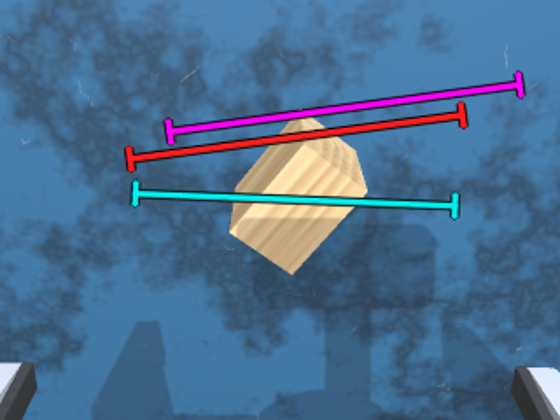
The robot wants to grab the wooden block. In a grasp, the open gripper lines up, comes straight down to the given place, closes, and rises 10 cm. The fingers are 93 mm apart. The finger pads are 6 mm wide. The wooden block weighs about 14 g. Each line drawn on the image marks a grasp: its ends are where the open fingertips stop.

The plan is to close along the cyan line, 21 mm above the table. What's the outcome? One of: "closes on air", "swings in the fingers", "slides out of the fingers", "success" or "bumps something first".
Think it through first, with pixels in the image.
Open fingertips: (135, 193) and (454, 205)
Way in: clear.
The fingers overlap it by 11 mm from their tips.
Width at the pads: 31 mm
Once gripped, the pads press on it about 15° from head-on.
Weight: about 14 g
Center of mass: (296, 189), 2 mm horizontally from the middle of where it's gripped
The pads can hold that.
Answer: success
